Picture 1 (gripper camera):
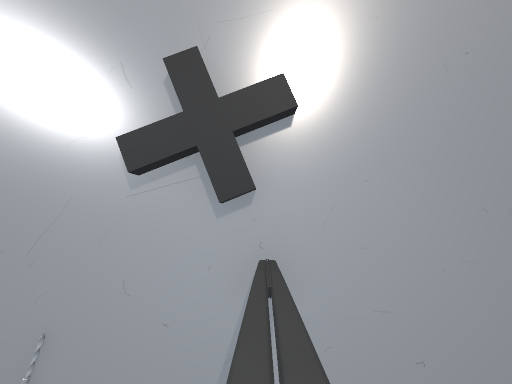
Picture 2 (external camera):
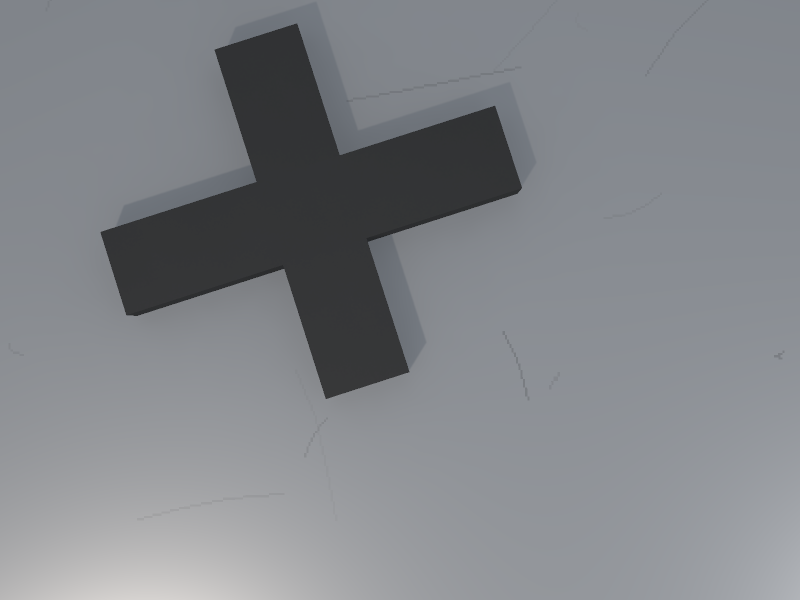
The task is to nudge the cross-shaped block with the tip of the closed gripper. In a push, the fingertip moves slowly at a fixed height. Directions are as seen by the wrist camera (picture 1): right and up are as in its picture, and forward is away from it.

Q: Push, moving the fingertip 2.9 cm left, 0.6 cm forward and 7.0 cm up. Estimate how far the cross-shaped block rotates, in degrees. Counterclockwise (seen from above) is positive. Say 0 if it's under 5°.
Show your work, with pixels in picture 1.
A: The push goes from [267, 264] to [230, 174].
In picture 1, it goes mostly up.
The center of mass is at [209, 125].
The push's line passes through the center of mass.
Pushing up, through the center of mass, slides it with almost no turn.
Answer: 0
